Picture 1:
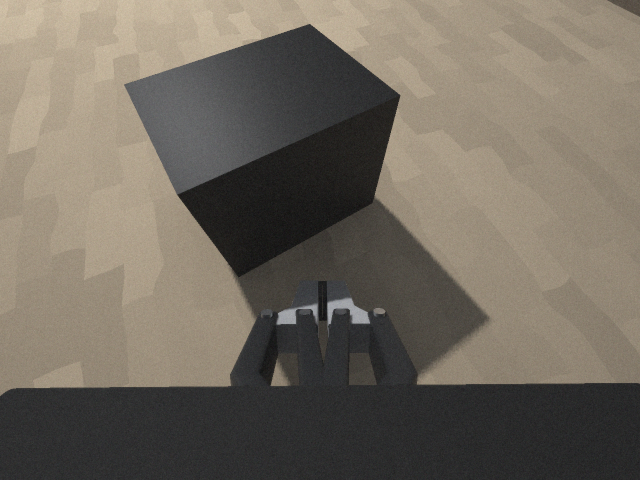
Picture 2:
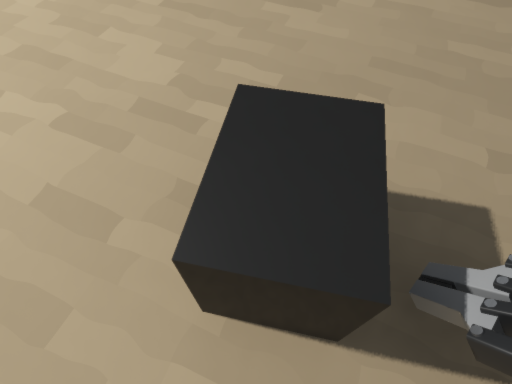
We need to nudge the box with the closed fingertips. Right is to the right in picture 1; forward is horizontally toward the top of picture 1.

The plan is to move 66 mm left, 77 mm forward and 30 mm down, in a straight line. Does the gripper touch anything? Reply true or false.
true
